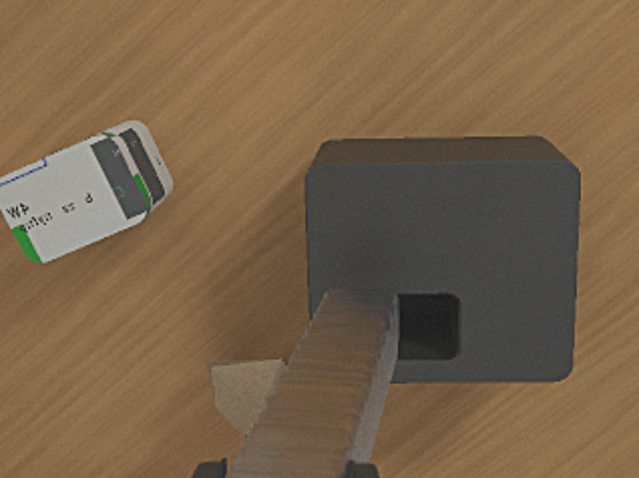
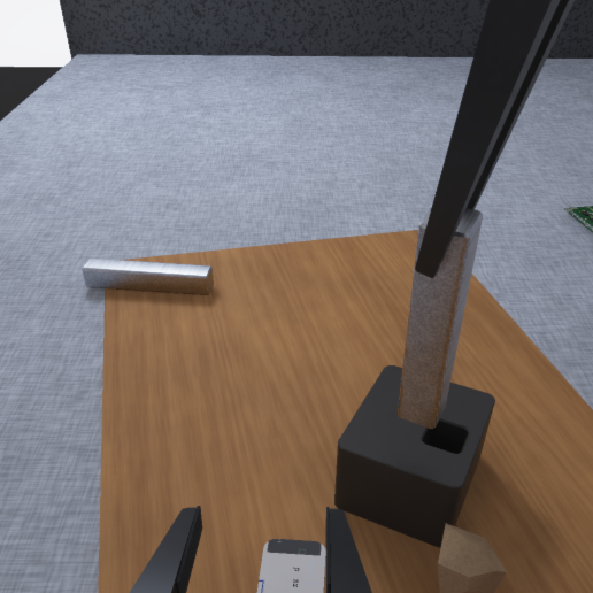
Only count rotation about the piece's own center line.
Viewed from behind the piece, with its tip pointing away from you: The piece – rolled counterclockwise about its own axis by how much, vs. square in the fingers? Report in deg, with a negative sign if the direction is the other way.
0.1

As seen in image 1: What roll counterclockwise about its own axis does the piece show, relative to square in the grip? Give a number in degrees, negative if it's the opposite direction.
0.1
